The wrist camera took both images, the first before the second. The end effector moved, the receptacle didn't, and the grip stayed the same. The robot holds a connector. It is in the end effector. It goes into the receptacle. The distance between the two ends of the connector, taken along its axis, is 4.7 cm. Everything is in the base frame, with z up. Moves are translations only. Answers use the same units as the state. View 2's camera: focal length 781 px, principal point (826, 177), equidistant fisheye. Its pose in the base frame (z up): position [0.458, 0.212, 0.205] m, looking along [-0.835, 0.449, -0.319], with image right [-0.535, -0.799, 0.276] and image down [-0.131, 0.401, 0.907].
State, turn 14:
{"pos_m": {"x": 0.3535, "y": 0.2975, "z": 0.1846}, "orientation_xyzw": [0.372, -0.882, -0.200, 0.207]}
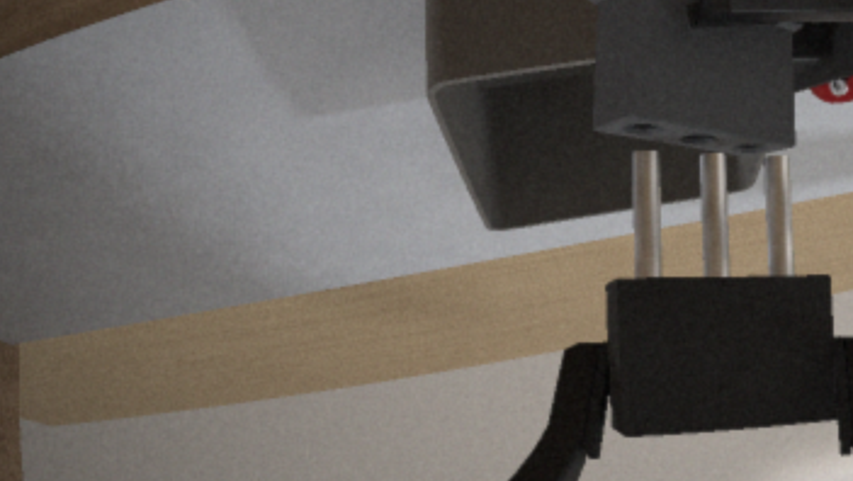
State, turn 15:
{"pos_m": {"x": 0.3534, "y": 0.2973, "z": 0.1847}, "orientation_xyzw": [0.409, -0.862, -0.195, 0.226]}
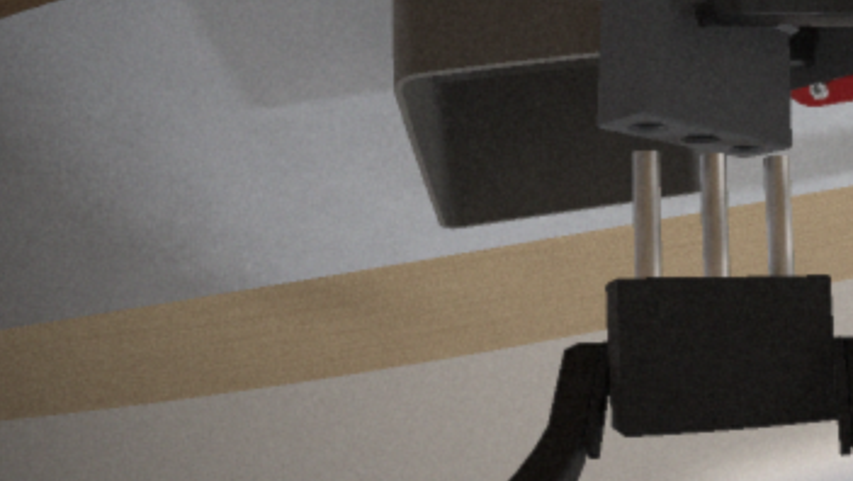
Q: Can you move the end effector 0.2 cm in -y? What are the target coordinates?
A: {"x": 0.3534, "y": 0.2953, "z": 0.1847}
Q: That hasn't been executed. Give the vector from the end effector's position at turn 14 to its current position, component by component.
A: {"x": -0.0001, "y": -0.0002, "z": 0.0001}
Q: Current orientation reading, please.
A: [0.409, -0.862, -0.195, 0.226]
